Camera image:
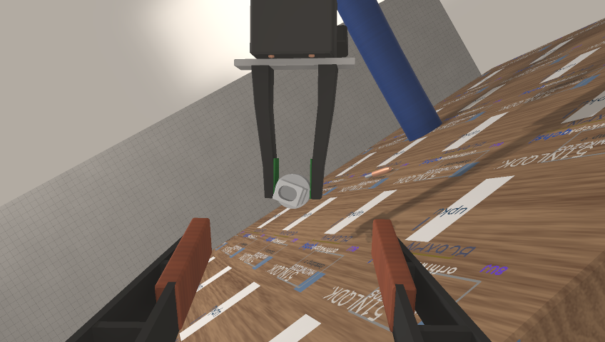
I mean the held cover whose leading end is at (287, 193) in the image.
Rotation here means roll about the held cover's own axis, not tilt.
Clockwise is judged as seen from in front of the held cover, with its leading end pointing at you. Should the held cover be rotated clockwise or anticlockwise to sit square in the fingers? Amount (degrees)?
Anticlockwise, 19 deg
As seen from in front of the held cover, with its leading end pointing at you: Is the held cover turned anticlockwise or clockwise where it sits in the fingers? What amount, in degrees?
Clockwise, 19 deg
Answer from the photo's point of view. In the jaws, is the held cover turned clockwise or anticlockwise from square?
Clockwise
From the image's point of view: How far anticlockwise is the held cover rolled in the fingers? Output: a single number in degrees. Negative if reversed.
-19
